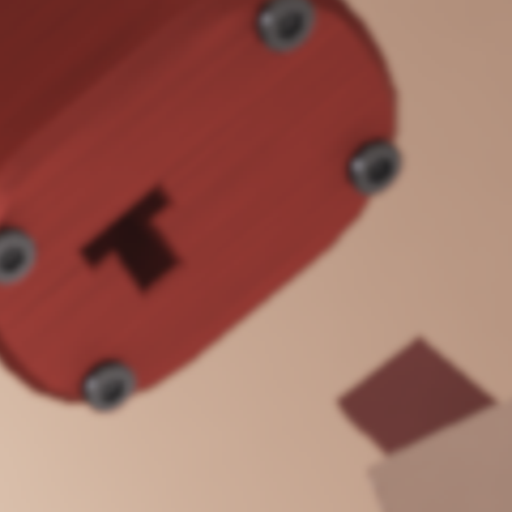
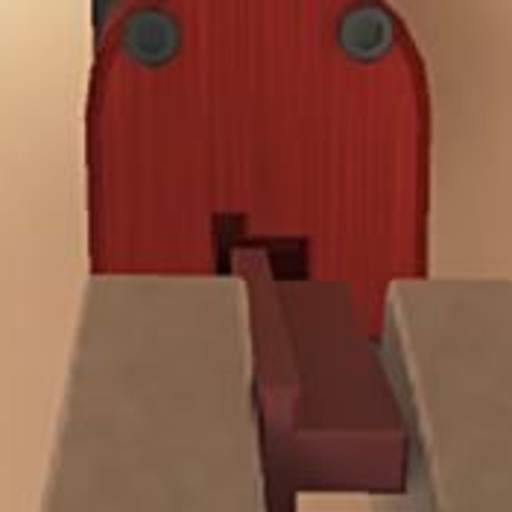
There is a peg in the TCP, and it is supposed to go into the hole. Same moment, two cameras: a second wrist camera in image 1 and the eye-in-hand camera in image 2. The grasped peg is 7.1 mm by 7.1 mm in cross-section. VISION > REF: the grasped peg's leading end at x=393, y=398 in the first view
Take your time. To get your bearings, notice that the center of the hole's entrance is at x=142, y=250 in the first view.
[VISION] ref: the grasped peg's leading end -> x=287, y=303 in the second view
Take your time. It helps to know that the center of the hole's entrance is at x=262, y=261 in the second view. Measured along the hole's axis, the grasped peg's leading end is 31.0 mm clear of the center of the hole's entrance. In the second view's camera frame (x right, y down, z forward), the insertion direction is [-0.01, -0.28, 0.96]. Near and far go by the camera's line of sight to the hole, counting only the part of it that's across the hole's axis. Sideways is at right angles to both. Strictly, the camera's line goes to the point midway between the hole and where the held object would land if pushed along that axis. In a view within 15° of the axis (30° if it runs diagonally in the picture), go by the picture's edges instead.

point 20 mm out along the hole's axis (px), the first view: x=265, y=368
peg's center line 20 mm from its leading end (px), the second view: x=313, y=395
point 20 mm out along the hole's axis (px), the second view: x=279, y=326
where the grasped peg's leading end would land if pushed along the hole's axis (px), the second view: x=259, y=206
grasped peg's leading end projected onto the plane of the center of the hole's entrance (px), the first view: x=186, y=210
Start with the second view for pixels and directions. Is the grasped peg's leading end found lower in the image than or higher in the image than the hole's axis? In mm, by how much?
higher, 4.5 mm
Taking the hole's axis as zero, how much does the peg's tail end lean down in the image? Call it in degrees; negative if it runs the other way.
0
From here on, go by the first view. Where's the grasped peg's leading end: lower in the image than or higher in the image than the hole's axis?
higher
